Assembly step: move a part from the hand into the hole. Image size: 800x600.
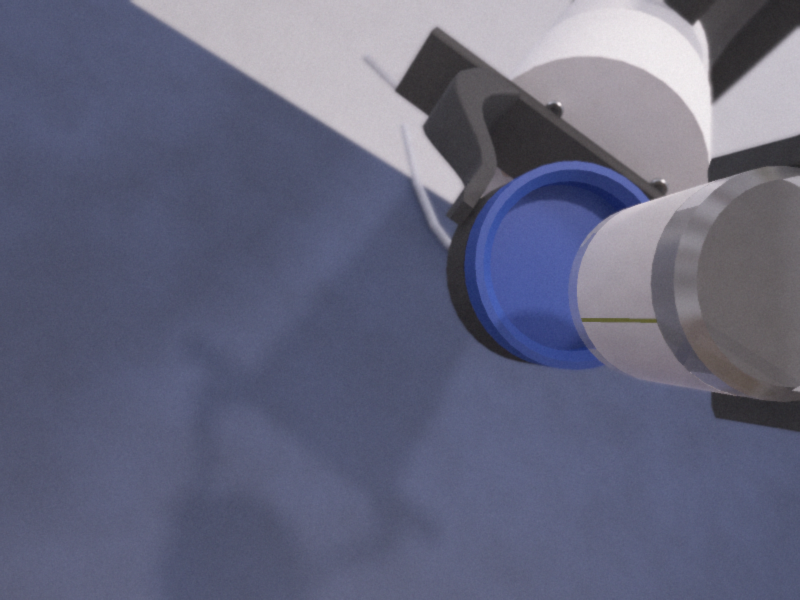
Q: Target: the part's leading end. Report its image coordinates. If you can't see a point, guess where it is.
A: (646, 292)

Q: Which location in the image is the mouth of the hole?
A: (576, 265)

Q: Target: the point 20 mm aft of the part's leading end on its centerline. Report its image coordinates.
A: (706, 288)

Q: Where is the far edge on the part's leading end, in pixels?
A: (715, 285)

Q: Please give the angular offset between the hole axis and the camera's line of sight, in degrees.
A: 24°

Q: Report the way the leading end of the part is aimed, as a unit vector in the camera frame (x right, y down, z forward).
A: [-0.16, 0.02, 0.99]

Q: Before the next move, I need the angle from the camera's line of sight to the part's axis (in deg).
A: 26°

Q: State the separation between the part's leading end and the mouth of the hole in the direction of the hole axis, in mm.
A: 17.1 mm

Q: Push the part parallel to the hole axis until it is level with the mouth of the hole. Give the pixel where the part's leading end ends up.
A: (604, 295)

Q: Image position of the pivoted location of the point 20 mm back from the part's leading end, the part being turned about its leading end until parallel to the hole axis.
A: (710, 288)

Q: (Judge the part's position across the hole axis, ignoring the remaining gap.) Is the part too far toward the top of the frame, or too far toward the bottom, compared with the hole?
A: Too far toward the bottom

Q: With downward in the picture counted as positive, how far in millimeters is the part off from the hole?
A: +6.5 mm

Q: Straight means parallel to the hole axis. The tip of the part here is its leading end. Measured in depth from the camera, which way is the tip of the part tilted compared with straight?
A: Away from the camera

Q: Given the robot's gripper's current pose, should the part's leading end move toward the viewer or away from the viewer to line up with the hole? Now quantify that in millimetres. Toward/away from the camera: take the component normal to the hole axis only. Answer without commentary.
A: Toward, 5.2 mm

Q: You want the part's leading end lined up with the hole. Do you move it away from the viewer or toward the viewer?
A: Toward

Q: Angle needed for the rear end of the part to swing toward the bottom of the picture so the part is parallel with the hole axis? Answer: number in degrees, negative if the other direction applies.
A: 0
